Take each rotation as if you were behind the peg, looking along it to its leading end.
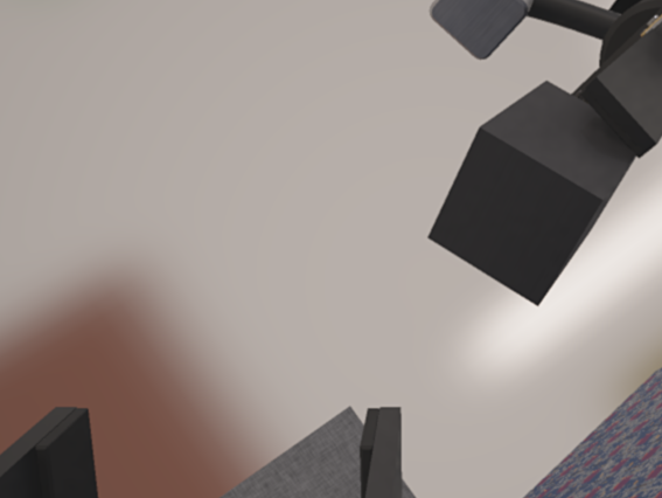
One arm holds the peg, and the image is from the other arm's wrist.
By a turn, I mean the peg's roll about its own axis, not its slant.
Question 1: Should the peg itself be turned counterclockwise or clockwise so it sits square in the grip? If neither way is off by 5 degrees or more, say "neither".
Counterclockwise
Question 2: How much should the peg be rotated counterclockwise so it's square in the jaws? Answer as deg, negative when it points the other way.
18
